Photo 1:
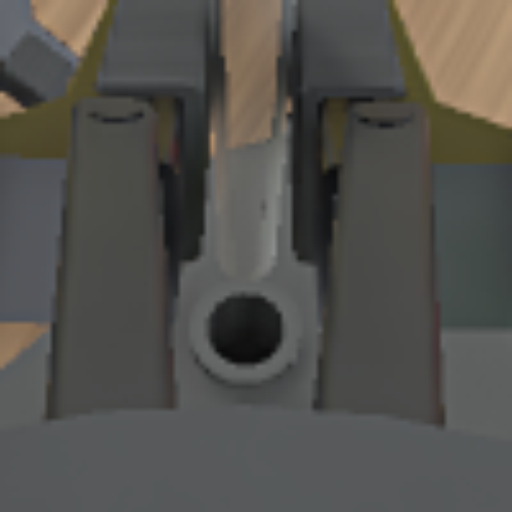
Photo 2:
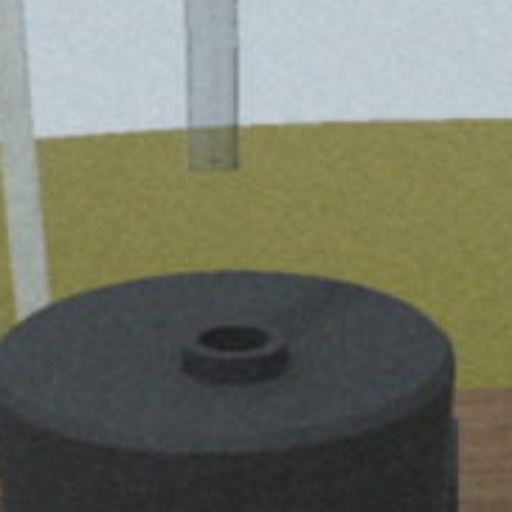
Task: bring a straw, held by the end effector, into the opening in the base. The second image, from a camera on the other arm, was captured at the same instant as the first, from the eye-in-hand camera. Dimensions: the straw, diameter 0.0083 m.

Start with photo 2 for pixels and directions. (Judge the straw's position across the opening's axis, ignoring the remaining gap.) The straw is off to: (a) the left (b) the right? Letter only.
a
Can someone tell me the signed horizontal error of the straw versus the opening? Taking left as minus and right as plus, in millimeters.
-2.4 mm
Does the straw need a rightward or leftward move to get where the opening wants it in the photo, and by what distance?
Rightward, 2.4 mm
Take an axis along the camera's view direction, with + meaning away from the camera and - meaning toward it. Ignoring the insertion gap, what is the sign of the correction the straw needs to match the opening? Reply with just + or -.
+
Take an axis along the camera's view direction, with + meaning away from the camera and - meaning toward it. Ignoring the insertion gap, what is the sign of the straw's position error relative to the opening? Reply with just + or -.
-
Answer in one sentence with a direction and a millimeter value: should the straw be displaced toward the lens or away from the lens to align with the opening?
It should be displaced 1.7 mm away from the lens.
